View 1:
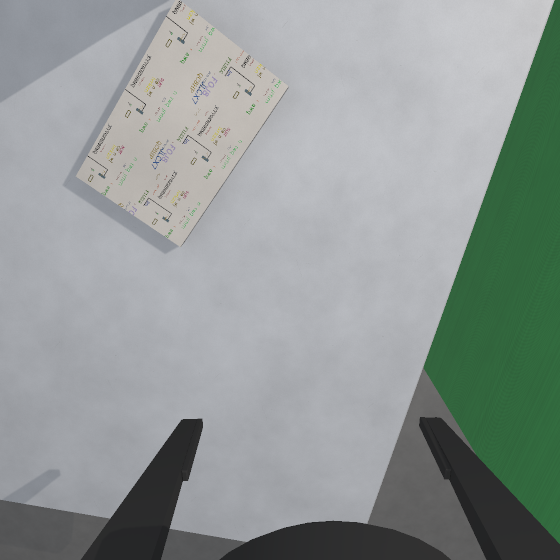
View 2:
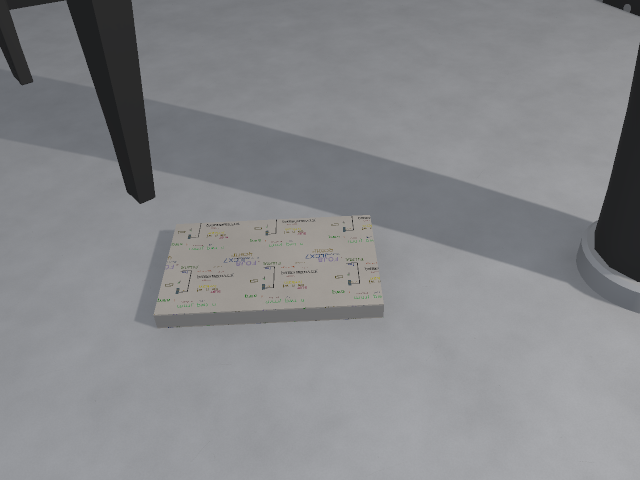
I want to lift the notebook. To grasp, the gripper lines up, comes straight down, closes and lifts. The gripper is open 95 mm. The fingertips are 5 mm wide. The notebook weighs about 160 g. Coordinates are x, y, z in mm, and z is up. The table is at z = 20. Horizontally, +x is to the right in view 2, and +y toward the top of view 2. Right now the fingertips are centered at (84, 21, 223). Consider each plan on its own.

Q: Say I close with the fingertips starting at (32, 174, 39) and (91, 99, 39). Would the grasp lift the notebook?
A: No.

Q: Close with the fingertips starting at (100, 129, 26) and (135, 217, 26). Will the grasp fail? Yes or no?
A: Yes
